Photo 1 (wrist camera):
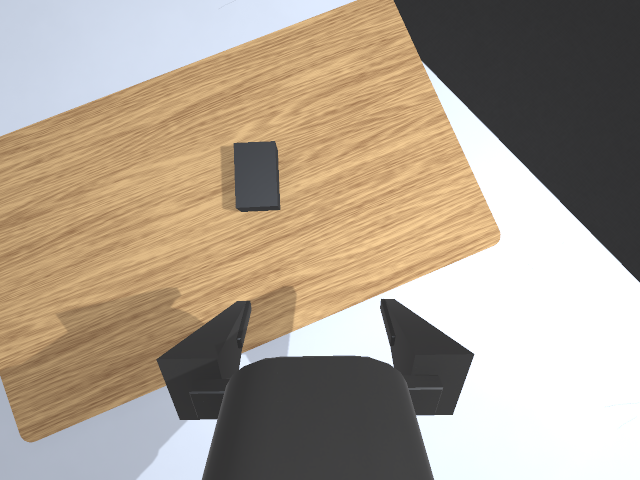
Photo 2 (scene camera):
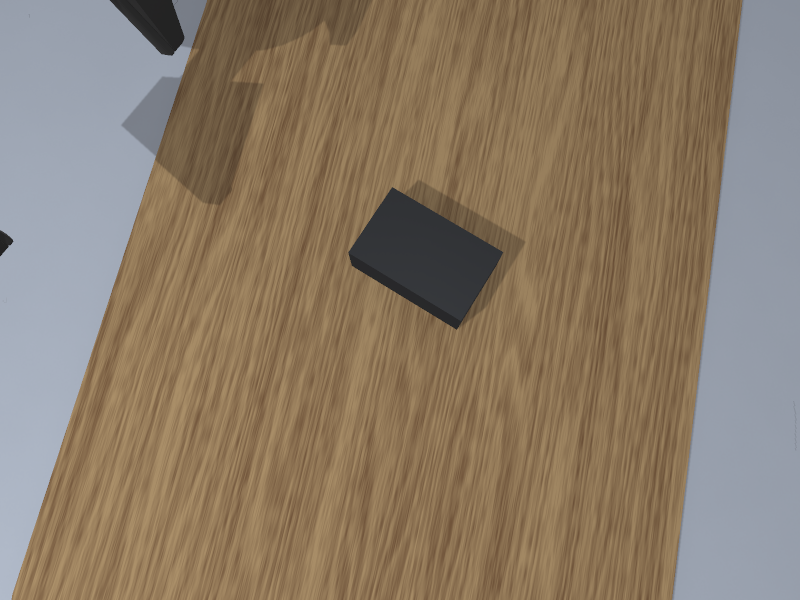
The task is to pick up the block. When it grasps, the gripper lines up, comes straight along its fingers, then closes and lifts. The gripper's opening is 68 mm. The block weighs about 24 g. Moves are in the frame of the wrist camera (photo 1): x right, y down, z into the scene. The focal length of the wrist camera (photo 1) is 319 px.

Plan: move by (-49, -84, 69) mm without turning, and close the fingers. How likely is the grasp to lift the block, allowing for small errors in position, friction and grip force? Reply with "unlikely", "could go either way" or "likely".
could go either way

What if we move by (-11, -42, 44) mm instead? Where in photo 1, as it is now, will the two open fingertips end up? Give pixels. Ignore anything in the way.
(249, 228) and (351, 227)

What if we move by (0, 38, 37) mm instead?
(263, 352) and (369, 350)
